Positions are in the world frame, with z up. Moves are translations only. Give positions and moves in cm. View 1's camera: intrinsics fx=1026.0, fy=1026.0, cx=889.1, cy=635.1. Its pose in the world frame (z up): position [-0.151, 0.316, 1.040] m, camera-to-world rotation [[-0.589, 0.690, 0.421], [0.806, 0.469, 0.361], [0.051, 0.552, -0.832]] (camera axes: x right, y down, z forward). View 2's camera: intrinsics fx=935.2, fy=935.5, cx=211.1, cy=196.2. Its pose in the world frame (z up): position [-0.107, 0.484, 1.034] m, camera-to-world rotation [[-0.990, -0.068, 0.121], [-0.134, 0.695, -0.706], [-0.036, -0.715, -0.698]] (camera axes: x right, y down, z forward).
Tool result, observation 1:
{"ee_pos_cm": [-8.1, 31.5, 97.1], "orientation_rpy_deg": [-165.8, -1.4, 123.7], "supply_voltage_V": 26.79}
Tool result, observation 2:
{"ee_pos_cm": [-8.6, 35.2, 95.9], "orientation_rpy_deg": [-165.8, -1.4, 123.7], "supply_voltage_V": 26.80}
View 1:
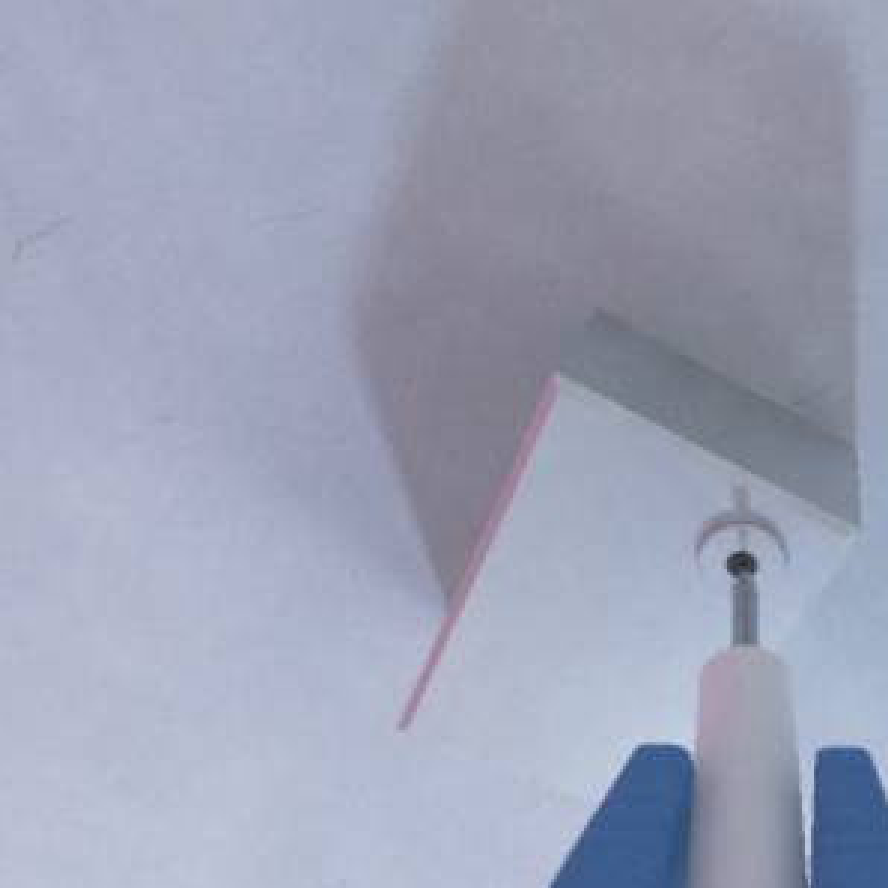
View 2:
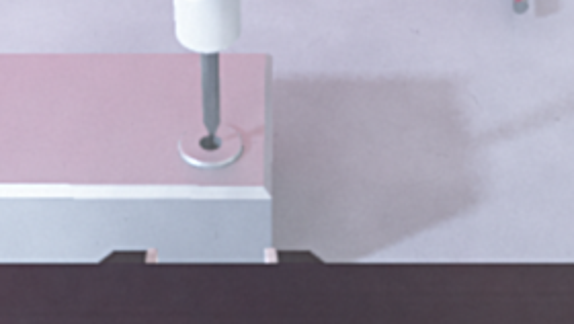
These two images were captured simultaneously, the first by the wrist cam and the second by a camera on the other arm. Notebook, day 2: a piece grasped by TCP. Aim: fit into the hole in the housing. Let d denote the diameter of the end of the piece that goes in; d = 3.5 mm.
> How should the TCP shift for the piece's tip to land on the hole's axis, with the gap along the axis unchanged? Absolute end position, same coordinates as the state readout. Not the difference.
[-8.6, 35.2, 95.9]

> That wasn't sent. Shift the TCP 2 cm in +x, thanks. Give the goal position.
[-6.6, 35.2, 95.9]

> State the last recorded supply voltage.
26.80 V

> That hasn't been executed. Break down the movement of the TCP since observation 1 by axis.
[-0.5, 3.7, -1.2]
